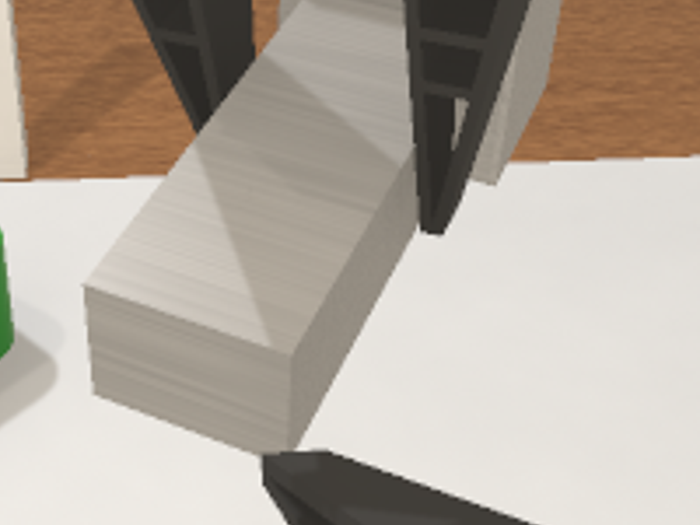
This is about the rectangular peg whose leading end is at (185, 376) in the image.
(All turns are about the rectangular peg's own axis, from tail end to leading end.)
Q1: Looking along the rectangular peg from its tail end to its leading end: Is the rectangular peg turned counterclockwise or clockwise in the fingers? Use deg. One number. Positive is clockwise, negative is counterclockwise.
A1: -5
